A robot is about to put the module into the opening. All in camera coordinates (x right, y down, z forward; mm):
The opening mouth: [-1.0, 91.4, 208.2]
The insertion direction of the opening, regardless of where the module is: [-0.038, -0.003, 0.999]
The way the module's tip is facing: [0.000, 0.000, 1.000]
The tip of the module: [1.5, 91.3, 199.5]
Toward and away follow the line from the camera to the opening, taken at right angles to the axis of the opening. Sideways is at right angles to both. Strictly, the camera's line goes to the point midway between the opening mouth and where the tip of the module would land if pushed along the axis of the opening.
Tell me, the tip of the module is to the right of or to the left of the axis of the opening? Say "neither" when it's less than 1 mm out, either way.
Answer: Right
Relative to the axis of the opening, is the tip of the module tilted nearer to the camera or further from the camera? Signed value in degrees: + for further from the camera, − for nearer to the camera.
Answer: 0
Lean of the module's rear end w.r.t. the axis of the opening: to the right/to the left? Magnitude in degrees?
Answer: 2° left
